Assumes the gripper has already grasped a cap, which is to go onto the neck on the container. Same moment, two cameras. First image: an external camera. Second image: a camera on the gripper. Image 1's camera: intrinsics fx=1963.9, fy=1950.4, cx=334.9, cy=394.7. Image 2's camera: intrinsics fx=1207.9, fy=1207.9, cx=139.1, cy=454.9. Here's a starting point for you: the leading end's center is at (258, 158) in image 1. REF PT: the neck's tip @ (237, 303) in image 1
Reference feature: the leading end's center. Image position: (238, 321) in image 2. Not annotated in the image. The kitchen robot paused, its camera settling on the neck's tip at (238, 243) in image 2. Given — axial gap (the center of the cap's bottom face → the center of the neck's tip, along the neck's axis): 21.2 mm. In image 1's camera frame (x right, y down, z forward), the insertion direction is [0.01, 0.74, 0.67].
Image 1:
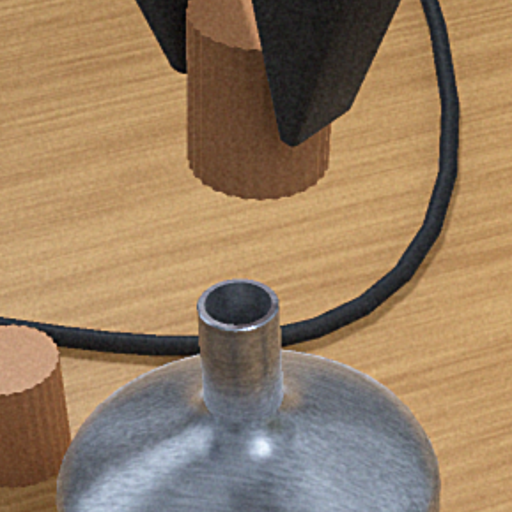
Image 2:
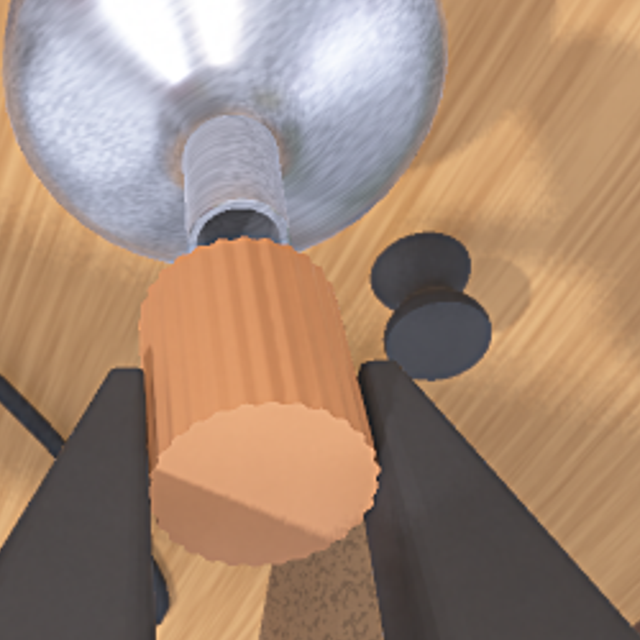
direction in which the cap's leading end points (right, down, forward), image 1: [-0.04, 0.75, 0.66]
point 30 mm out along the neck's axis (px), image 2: (256, 430)
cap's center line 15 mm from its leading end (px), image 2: (253, 424)
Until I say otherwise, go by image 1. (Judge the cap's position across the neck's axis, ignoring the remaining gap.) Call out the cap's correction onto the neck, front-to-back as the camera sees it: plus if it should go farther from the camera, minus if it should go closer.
-5 mm
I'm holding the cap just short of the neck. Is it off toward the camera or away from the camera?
It's off away from the camera.
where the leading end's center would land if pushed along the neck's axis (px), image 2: (227, 196)
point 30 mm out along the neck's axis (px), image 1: (227, 128)
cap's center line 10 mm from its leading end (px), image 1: (259, 97)
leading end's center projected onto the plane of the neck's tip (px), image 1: (264, 279)
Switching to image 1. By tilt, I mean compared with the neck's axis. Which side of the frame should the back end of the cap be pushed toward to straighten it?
Left
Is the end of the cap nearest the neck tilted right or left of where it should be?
left
